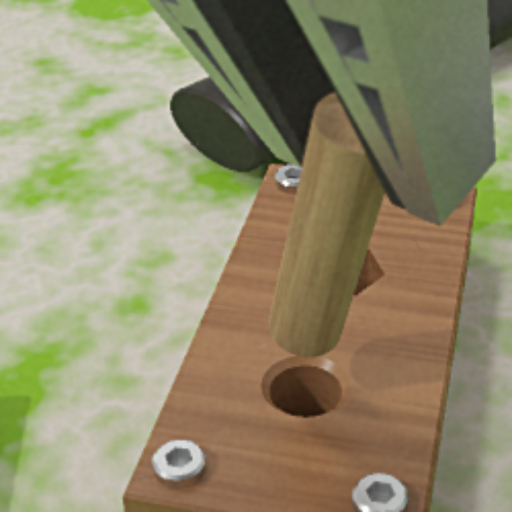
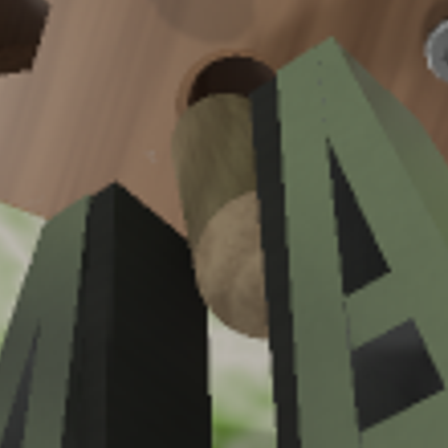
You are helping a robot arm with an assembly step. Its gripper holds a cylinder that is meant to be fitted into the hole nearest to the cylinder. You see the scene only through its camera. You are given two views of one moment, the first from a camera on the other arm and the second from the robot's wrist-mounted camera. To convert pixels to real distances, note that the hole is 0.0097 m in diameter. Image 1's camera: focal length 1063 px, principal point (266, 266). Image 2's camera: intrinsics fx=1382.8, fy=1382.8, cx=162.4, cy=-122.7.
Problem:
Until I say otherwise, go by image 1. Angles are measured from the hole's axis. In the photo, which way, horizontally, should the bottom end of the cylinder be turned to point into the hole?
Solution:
Right
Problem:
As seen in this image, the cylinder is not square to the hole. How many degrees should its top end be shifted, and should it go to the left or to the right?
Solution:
9 degrees, to the left
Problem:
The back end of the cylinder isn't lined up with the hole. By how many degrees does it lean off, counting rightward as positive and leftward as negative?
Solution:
+9°
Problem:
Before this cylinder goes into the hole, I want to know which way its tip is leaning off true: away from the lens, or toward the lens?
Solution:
Away from the lens
